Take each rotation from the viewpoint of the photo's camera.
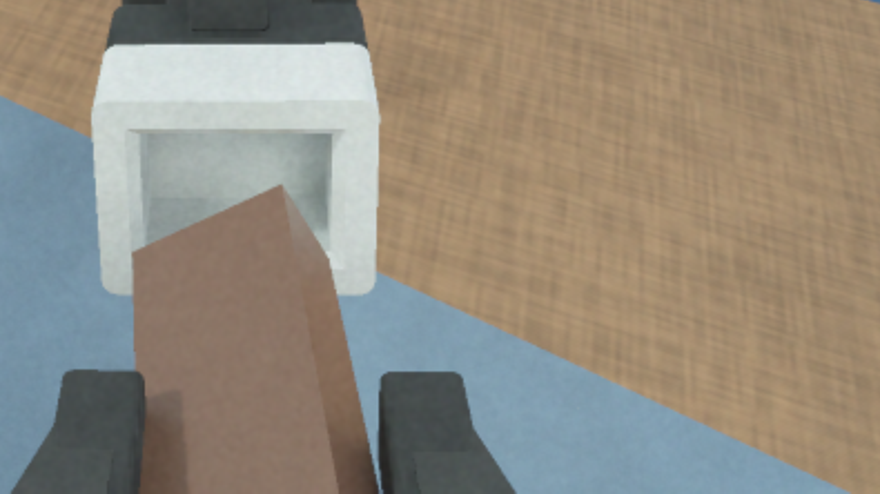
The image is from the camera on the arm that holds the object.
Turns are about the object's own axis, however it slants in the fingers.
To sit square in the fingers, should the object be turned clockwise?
Yes
